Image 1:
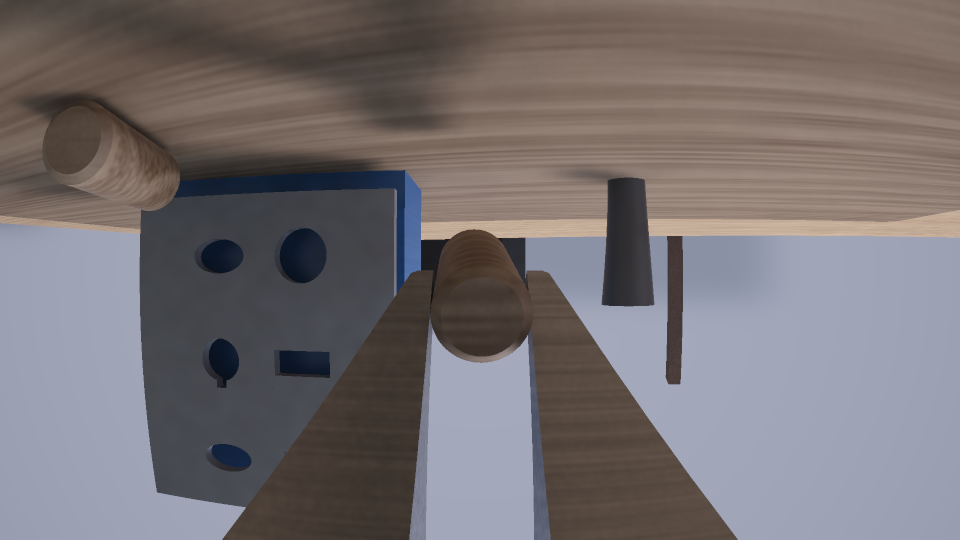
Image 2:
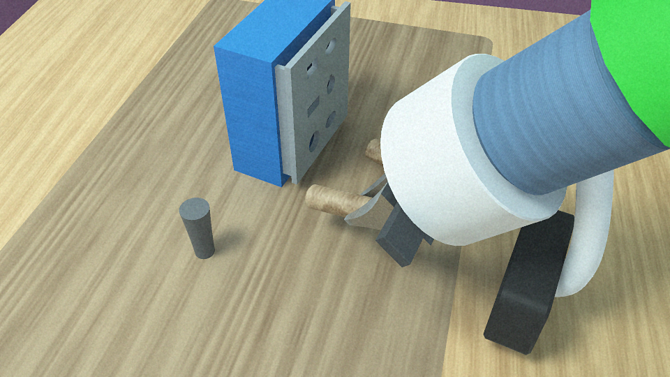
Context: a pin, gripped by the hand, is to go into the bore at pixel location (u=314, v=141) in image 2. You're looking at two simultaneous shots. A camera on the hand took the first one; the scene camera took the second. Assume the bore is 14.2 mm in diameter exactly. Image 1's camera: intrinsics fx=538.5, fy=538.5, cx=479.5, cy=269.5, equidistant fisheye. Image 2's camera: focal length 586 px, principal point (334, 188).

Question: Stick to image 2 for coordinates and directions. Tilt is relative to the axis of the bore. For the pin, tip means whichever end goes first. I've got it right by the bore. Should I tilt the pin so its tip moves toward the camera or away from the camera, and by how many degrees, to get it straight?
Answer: Tip toward the camera, 11°

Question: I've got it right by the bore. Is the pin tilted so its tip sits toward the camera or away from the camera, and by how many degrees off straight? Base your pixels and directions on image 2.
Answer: Tip away from the camera, 11°

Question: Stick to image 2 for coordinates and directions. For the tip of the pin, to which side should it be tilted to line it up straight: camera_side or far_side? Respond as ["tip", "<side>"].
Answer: ["tip", "camera_side"]

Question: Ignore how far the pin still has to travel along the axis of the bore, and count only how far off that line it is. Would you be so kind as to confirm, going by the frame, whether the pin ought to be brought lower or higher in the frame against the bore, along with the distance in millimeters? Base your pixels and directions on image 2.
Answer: Higher, 31.0 mm

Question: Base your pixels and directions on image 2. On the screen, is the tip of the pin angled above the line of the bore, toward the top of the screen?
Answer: No

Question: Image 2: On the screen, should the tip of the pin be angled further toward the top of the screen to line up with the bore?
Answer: Yes

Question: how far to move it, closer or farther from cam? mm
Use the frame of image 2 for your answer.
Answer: farther, 31.2 mm
